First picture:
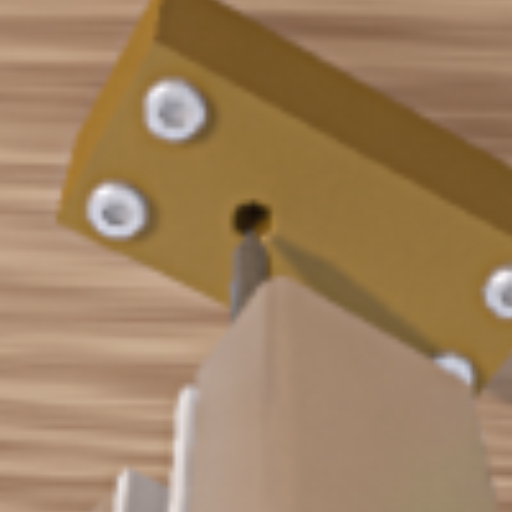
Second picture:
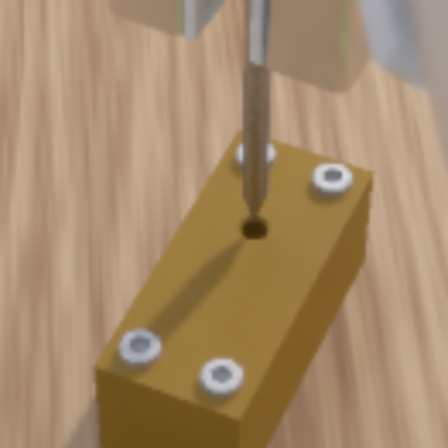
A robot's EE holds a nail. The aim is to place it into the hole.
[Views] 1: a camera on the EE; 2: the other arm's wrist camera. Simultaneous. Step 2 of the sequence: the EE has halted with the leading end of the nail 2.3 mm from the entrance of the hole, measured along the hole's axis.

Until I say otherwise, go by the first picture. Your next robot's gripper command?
It's lined up and straight, so guide it straight in.
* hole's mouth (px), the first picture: [253, 222]
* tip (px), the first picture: [252, 231]
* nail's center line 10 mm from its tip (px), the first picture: [251, 274]
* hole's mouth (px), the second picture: [254, 228]
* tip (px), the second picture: [254, 218]
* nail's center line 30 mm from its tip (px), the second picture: [257, 87]
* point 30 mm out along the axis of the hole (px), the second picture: [257, 99]
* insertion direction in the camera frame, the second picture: [0.02, 0.63, 0.78]
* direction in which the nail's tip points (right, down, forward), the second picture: [0.03, 0.63, 0.78]
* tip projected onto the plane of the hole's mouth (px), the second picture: [254, 227]
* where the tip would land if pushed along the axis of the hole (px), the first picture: [252, 222]
